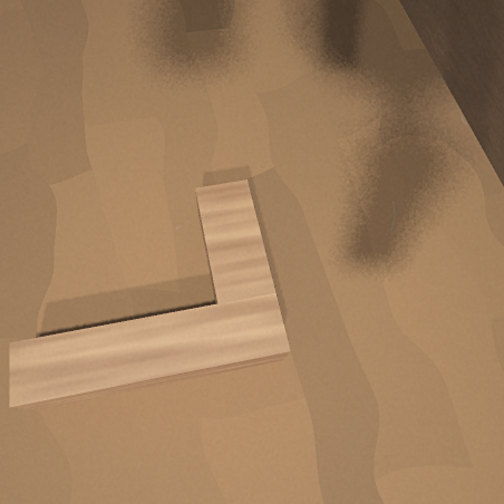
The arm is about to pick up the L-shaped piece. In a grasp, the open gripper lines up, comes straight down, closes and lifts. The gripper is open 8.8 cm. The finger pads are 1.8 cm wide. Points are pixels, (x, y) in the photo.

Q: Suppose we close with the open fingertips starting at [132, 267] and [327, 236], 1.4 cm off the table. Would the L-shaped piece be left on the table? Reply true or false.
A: false
